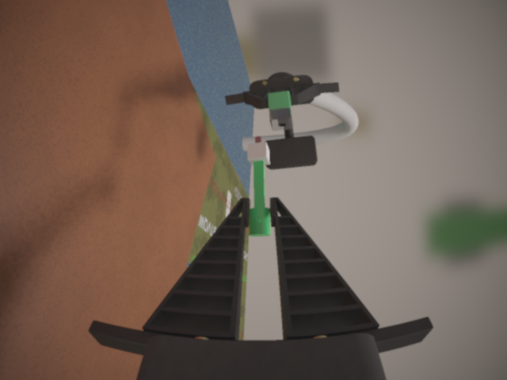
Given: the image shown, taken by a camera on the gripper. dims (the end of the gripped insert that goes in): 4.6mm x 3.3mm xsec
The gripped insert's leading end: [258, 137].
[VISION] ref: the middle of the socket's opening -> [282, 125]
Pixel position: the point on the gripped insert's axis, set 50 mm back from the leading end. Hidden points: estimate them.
[259, 206]

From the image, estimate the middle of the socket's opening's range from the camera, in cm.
16.7 cm

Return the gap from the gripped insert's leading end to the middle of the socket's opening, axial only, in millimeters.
2.6 mm

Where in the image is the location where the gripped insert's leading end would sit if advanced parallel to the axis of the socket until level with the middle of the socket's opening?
[258, 134]

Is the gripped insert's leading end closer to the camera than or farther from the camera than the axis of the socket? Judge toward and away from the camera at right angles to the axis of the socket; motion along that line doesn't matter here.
Farther

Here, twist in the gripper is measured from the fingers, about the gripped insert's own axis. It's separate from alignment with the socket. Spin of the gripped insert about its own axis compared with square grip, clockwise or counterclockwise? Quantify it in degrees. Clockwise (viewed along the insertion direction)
Unclear from this view: somewhere between 45 deg clockwise and 19 deg counterclockwise. I'd look again from closer, or from another side.

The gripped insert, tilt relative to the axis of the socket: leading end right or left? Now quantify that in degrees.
Right, 1 deg

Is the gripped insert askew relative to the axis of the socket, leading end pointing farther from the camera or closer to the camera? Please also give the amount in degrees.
Farther, 2 deg

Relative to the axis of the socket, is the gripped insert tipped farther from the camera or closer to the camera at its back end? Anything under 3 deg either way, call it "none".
none

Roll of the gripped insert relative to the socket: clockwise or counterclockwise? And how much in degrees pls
Unclear from this view: somewhere between 47 deg clockwise and 17 deg counterclockwise. I'd look again from closer, or from another side.
